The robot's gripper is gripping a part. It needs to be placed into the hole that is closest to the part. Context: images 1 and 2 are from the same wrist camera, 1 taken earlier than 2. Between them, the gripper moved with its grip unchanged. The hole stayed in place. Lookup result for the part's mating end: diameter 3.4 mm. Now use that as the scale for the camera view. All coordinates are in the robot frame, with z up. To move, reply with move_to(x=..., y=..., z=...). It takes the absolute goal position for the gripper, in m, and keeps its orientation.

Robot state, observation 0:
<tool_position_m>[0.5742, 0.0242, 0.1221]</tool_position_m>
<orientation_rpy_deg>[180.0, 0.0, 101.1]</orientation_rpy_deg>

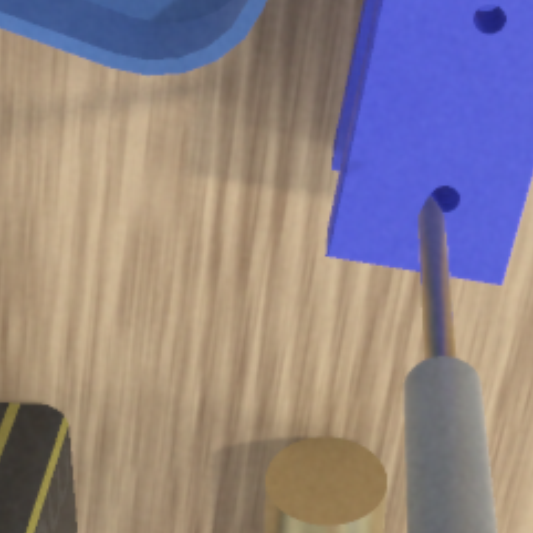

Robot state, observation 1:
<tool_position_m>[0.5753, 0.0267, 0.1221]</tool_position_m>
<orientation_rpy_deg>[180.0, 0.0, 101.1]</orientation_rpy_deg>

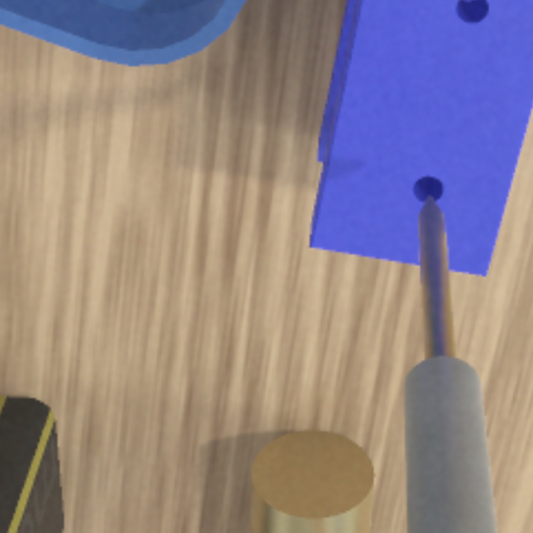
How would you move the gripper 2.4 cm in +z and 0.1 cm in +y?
move_to(x=0.5753, y=0.0277, z=0.1461)
